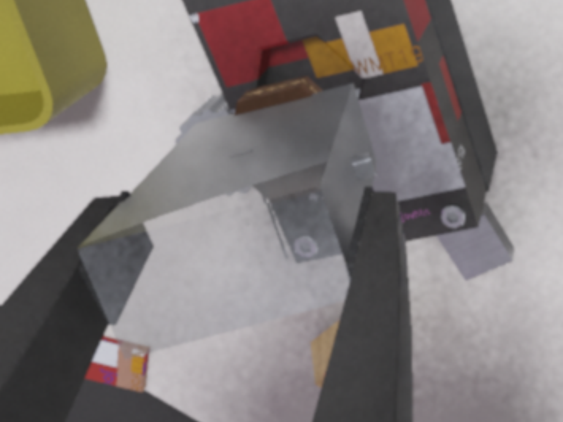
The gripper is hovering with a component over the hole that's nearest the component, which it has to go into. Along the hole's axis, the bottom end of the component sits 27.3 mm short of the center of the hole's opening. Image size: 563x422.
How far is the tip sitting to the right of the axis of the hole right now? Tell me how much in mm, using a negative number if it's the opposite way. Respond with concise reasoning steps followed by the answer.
Tip at (293, 130), hole at (306, 91)
Gap along the axis ≈ 27.3 mm
Pushed straight in, it lands at (325, 87)
Its miss has a component of 19.9 px right
Scale that way ≈ 3.84 px/mm
Offset = 19.9 / 3.84 = 5.2 mm
Answer: +5.2
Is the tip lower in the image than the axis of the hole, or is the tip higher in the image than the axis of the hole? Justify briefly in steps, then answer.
Tip at (293, 130), hole at (306, 91)
Gap along the axis ≈ 27.3 mm
Pushed straight in, it lands at (325, 87)
Its miss has a component of 4.1 px toward the top of the picture
Scale that way ≈ 3.66 px/mm
Offset = 4.1 / 3.66 = 1.1 mm
Answer: Higher
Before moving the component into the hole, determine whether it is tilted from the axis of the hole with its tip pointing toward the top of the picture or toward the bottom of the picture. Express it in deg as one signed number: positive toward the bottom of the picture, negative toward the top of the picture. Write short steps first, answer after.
Tip at (293, 130)
50 mm back along its center line: (257, 202)
If it were straight, that would be at (210, 243)
The difference has a component of 38.5 px toward the top of the picture
At about 4.96 px/mm, that's 38.5 / 4.96 = 7.8 mm
Its back end leans asin(7.8 / 50) = 9° that way, so its tip points toward the bottom of the picture
Answer: +9
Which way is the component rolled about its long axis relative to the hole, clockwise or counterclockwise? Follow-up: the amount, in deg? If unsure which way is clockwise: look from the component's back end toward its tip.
2° clockwise
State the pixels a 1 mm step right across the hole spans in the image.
3.8
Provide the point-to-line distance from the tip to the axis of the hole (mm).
5.3
